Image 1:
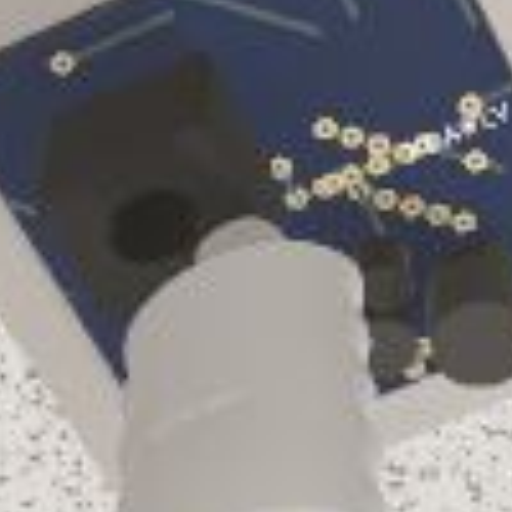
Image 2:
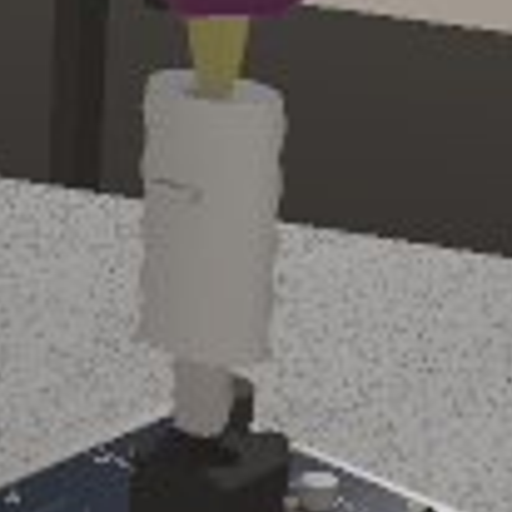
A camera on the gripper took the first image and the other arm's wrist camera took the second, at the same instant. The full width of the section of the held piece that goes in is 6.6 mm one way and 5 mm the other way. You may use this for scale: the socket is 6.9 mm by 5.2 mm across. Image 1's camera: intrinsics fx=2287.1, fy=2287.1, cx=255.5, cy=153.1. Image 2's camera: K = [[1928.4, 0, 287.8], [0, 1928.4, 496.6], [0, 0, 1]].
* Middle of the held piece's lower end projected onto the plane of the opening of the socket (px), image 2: (200, 429)
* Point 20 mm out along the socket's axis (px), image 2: (224, 280)

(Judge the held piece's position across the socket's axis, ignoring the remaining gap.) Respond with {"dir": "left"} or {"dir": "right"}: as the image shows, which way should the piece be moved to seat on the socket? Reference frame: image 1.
{"dir": "left"}
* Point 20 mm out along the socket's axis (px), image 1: (139, 393)
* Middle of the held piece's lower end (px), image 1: (241, 245)
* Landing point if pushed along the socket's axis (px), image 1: (241, 243)
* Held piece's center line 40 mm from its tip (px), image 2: (215, 68)
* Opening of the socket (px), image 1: (153, 227)
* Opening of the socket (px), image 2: (211, 454)
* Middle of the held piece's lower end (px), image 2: (200, 427)

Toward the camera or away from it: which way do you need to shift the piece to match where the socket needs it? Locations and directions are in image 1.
Toward

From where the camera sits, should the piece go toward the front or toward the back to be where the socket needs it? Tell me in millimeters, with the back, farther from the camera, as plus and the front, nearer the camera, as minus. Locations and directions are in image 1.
-1 mm
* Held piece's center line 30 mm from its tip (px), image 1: (248, 503)

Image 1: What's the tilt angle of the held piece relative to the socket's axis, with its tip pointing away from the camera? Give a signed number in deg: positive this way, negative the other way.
+1.3

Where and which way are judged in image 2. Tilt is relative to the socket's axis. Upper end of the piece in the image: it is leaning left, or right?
left

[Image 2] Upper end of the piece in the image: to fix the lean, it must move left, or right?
right
